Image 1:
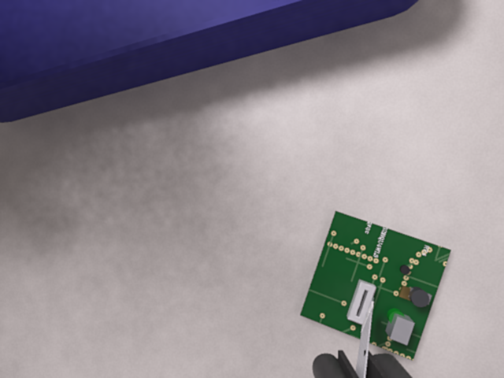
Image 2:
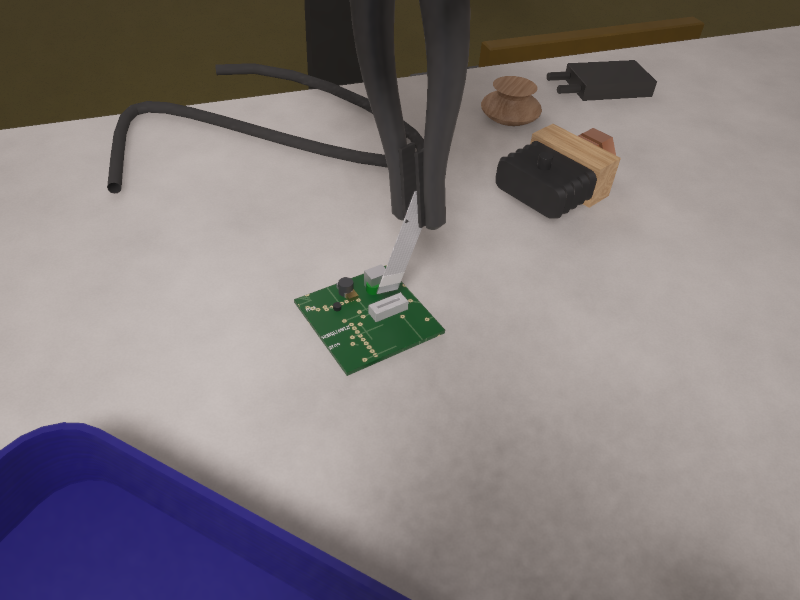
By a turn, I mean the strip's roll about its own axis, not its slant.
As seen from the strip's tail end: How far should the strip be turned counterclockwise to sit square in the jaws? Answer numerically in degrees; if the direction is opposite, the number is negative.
+17
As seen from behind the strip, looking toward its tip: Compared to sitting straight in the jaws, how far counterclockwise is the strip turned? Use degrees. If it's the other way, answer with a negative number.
-17
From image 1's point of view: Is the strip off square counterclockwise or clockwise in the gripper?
clockwise
